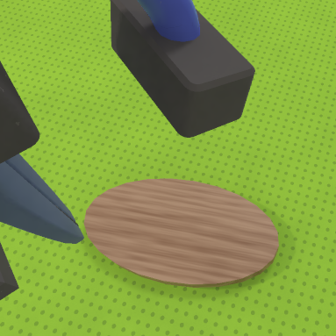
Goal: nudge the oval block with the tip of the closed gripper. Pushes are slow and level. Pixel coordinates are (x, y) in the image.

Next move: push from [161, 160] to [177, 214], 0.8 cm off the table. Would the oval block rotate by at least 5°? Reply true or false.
false
